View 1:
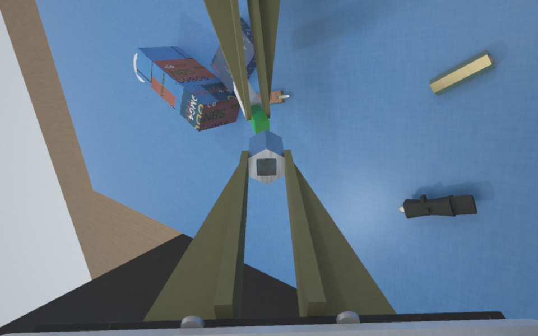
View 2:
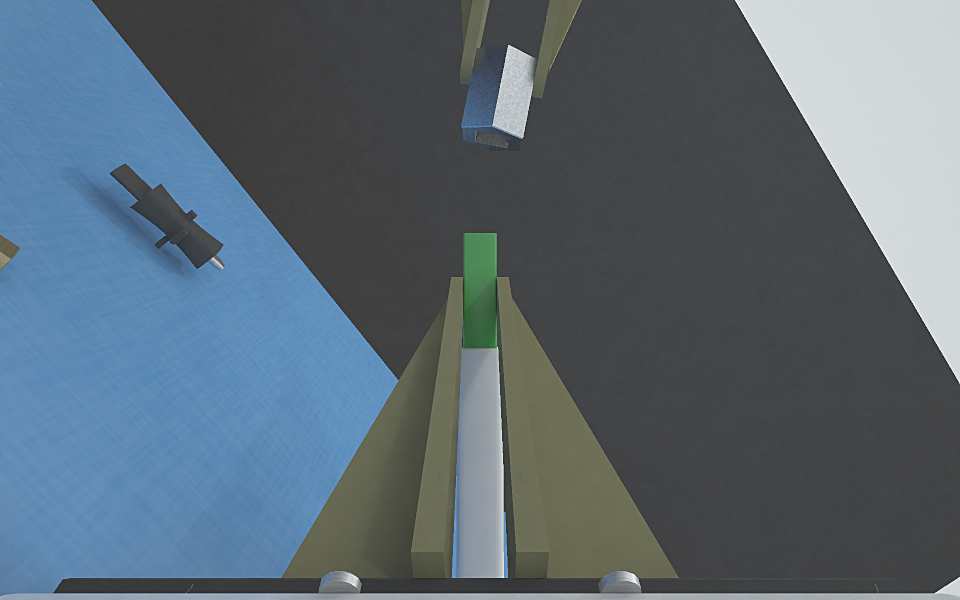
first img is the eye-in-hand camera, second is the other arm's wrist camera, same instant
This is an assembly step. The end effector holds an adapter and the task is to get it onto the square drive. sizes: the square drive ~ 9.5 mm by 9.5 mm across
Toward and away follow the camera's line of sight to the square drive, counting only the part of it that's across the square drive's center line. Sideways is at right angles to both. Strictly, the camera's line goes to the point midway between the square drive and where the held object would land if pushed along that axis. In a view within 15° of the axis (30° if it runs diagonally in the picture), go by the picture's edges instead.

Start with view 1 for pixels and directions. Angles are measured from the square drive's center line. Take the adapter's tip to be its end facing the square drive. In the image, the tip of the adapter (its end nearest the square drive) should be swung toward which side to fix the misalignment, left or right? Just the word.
left
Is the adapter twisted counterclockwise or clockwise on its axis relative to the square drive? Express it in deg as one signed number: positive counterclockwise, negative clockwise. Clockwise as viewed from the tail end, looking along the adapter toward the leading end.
0
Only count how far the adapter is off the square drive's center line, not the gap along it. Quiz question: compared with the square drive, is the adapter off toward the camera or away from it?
Toward it
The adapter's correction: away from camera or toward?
Away from the camera.
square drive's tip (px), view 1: (262, 128)
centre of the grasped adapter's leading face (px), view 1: (266, 146)
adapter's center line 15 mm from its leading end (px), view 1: (266, 158)
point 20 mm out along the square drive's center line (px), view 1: (268, 141)
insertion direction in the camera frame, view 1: [-0.21, -0.49, 0.85]
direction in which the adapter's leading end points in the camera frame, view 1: [-0.02, -0.51, 0.86]
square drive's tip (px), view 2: (480, 236)
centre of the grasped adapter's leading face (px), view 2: (491, 139)
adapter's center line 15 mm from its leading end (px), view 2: (501, 90)
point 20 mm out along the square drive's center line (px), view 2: (480, 168)
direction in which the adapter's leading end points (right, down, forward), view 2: [-0.19, 0.98, -0.06]
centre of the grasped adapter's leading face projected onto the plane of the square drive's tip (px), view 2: (491, 235)
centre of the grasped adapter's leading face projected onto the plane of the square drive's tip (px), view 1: (257, 126)
